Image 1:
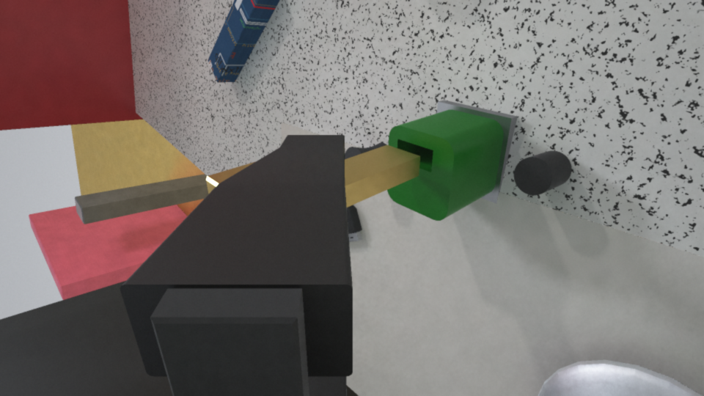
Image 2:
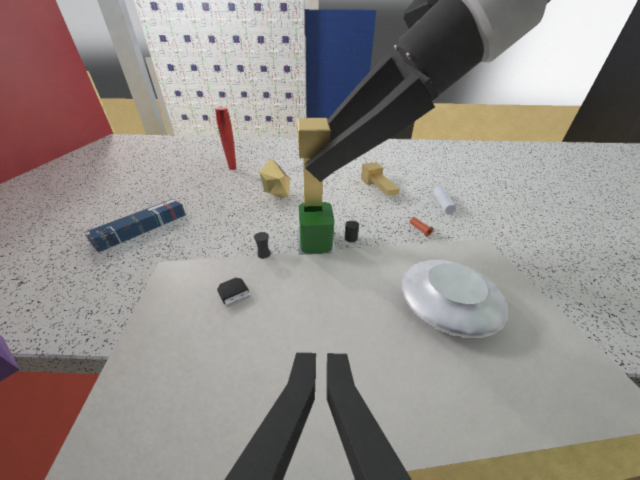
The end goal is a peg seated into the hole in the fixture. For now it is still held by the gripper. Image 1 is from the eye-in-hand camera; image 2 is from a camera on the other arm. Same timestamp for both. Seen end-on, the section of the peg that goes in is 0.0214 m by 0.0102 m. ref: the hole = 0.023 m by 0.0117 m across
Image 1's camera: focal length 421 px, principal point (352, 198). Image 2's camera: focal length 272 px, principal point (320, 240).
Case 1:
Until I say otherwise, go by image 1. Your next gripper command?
It's lined up and straight, so guide it straight in.
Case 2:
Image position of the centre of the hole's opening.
(414, 155)
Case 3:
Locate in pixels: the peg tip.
(402, 160)
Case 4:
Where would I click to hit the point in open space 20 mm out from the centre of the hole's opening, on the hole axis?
(387, 165)
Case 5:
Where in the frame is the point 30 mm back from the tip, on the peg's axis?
(359, 176)
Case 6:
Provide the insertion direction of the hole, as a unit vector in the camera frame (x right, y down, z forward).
[0.73, -0.31, 0.61]
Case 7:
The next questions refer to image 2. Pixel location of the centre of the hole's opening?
(313, 208)
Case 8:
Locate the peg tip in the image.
(313, 203)
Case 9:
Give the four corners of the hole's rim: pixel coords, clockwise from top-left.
(303, 206), (322, 205), (323, 211), (304, 212)
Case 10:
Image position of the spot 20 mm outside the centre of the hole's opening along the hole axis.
(313, 195)
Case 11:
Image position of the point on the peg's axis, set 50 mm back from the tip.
(313, 165)
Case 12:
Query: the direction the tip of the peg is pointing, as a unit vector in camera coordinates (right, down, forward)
[-0.02, 0.72, 0.69]
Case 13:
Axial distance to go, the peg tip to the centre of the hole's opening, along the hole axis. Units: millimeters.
9 mm
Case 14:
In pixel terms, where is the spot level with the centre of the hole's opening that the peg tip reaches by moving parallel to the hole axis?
(313, 209)
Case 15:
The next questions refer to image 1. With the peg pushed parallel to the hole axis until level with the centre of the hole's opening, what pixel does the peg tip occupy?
(413, 155)
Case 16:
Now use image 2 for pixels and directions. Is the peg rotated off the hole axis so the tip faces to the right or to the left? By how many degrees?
0 deg
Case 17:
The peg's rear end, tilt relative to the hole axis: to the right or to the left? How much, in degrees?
0 deg
